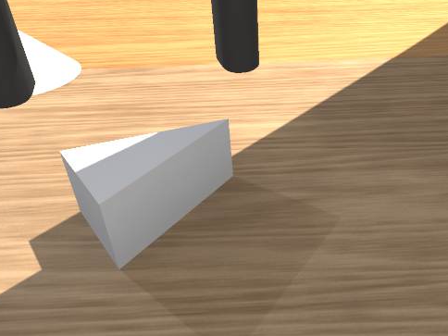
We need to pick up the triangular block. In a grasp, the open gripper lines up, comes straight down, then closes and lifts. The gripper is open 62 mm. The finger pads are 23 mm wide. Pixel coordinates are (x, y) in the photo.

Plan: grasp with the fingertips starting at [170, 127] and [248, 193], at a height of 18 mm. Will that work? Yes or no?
Yes
